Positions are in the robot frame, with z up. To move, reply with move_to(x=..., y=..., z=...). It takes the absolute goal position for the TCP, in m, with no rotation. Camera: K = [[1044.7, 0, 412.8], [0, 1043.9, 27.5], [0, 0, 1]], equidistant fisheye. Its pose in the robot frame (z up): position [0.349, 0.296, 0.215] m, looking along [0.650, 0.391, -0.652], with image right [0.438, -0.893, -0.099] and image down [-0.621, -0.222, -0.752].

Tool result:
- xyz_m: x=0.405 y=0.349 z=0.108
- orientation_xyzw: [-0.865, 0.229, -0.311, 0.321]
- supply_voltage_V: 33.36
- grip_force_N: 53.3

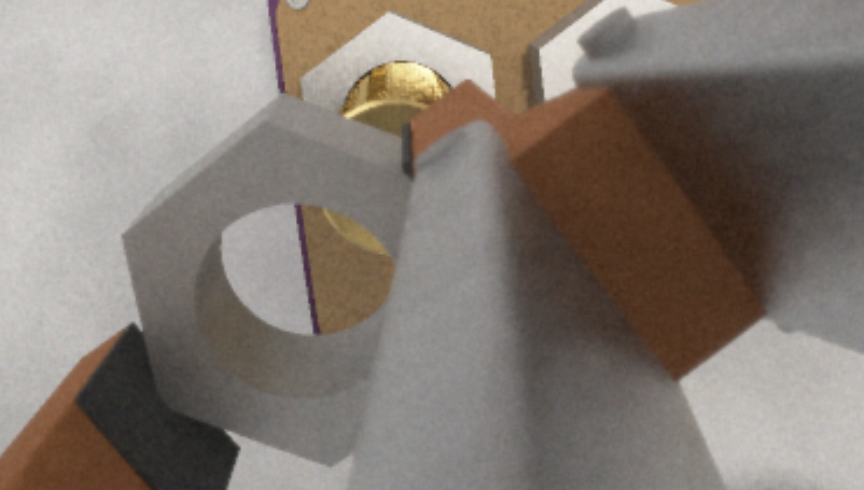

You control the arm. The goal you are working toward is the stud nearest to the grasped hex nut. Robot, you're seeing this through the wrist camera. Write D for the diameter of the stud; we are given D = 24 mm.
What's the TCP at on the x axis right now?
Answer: 0.405

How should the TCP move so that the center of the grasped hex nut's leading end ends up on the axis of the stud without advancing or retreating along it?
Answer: move_to(x=0.415, y=0.341, z=0.113)
